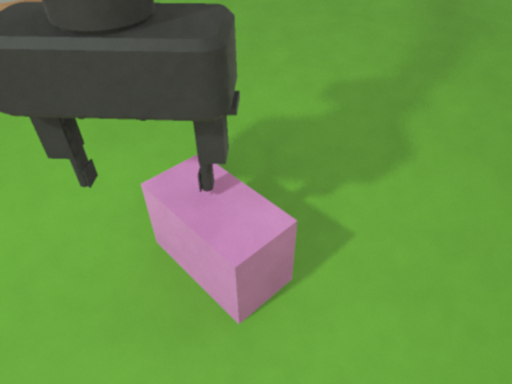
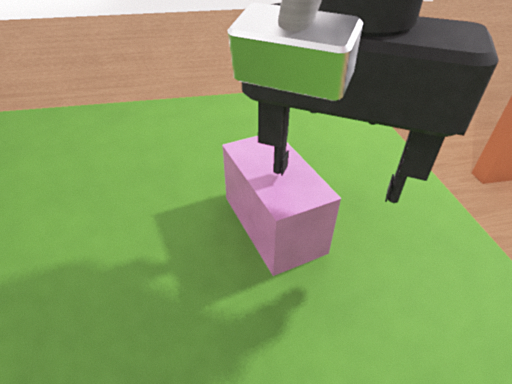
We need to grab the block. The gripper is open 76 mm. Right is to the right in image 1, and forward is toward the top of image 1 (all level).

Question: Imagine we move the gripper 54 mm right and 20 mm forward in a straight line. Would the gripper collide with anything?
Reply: No
